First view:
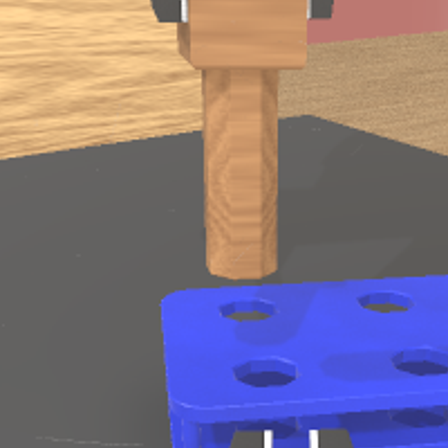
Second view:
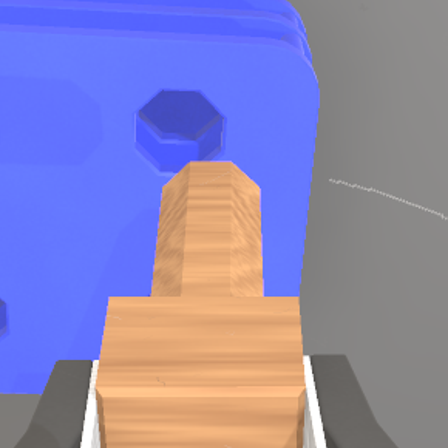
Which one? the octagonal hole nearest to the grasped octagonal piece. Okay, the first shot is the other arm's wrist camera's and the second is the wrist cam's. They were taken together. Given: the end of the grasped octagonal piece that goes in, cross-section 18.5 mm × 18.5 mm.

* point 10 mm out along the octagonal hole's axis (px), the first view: [266, 340]
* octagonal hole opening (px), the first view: [266, 371]
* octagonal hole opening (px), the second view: [179, 133]

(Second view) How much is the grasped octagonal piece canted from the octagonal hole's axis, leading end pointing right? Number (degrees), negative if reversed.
2

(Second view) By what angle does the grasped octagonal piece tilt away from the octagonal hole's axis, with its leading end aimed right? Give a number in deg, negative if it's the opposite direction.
2
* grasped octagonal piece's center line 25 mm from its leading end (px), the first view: [240, 178]

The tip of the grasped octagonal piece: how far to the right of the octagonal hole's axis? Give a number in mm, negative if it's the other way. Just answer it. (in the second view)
7

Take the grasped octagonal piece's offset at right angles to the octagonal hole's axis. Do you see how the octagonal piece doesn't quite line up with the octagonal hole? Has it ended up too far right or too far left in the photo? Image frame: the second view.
It's ended up too far right.
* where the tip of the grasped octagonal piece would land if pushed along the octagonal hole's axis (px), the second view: [209, 137]
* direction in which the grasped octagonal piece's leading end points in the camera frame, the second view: [0.00, -0.59, 0.81]
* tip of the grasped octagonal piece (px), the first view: [241, 269]
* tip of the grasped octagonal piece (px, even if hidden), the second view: [211, 204]

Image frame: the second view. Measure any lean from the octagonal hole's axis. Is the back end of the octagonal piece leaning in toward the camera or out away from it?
away
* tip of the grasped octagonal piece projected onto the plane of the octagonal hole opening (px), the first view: [244, 372]

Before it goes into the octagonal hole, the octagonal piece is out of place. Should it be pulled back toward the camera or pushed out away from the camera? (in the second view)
Pulled back

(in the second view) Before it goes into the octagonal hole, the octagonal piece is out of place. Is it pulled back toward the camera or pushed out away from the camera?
Pushed out
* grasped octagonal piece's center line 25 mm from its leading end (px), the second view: [209, 272]

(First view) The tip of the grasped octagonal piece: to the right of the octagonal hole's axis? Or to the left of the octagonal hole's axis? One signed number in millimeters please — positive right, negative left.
-7

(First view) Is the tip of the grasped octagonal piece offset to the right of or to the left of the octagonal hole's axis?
left

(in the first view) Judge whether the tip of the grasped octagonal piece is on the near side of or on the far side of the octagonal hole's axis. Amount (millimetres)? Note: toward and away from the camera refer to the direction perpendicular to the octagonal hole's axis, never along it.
0 mm

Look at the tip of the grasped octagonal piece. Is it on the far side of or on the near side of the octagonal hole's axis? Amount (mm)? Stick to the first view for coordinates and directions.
0 mm
